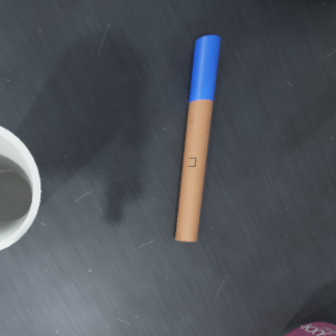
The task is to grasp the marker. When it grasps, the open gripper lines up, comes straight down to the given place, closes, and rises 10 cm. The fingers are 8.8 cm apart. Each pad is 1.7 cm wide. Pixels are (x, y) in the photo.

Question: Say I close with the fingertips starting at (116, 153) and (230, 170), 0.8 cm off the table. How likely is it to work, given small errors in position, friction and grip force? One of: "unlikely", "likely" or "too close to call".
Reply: too close to call
